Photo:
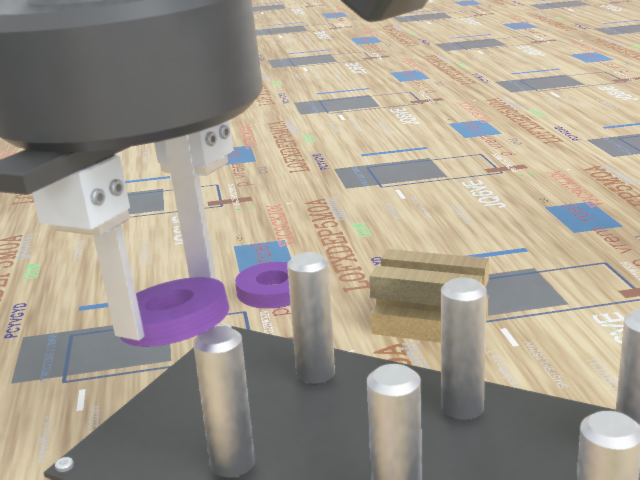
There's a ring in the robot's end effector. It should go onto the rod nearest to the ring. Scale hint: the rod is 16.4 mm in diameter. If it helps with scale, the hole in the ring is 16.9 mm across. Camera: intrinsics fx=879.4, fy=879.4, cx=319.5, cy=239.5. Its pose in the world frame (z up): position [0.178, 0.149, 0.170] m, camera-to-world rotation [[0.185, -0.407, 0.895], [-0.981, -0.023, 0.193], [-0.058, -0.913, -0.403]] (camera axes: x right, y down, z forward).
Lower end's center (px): (175,321)
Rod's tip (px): (217,335)
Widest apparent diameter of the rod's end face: 37 px
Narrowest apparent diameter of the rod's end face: 18 px
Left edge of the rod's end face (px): (198,337)
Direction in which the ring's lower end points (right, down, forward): [0.20, 0.93, 0.31]
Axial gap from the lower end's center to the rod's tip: 4.6 mm
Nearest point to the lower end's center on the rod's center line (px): (215,323)
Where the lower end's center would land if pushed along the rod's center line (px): (176,332)

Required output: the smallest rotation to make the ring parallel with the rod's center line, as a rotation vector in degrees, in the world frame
[9, -4, 0]

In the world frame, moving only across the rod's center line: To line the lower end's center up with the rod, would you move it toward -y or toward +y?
-y

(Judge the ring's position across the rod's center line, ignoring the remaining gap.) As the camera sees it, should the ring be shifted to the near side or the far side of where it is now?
the near side

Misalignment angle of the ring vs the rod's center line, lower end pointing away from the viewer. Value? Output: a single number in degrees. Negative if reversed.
-7

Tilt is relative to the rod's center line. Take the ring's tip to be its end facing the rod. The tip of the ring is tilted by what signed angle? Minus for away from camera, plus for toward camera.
+7°

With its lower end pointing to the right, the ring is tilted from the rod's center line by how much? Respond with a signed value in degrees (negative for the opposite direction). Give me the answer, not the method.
7

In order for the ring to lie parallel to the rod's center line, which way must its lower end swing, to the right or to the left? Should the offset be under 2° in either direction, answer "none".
Left

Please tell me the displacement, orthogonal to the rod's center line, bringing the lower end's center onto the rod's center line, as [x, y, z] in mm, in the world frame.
[-0.2, -14.4, 0.0]
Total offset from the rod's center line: 14.4 mm
